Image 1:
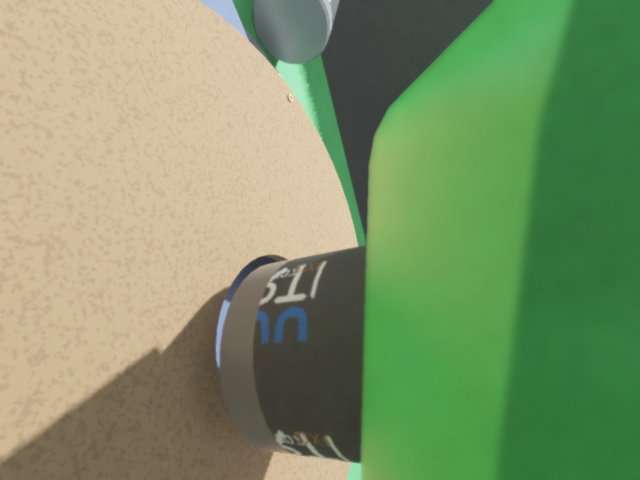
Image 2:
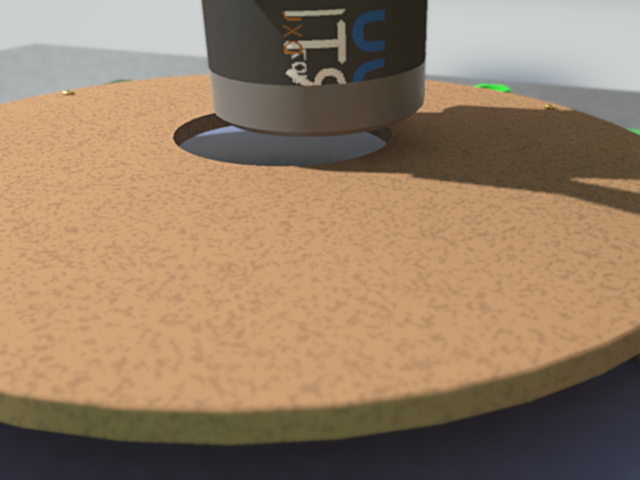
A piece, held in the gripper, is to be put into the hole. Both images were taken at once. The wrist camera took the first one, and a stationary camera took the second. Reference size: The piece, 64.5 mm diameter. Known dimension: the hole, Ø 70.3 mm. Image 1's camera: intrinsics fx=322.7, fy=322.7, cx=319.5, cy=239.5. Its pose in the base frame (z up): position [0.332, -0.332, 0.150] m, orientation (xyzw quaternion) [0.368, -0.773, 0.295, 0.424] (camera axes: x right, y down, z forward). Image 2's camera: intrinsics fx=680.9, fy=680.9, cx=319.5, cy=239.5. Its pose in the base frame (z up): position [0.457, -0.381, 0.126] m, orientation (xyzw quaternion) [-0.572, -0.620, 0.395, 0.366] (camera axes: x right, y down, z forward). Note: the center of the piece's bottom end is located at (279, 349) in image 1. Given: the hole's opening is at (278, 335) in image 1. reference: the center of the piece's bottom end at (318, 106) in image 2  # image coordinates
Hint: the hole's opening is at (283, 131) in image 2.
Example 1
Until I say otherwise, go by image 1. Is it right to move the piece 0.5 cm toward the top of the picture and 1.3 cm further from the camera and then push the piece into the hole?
Not yet. Tilt the piece's tail end 3° toward the bottom of the picture, pivoting on its leading end. Then make that move, and slide it straight in.

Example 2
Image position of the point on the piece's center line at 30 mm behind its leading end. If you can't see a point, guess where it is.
(352, 345)

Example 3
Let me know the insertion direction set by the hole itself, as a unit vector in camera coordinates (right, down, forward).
[-0.87, 0.14, 0.47]

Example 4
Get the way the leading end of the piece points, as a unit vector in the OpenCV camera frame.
[-0.87, 0.19, 0.45]

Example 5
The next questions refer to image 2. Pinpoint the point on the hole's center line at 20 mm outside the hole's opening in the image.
(281, 69)

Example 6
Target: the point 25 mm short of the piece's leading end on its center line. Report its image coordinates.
(315, 22)

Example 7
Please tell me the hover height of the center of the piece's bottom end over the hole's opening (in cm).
1.0 cm

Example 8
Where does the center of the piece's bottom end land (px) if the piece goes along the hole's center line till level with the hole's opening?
(318, 137)

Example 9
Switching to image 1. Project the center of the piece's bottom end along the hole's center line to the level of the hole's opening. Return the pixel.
(258, 348)

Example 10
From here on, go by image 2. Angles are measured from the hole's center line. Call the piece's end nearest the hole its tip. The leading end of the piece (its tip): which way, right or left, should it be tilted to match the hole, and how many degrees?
Left, 2°

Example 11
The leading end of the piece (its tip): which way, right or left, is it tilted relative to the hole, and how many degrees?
Right, 2°

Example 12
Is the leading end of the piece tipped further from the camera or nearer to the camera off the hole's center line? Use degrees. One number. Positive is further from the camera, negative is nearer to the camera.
2

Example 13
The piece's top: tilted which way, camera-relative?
Toward the camera.
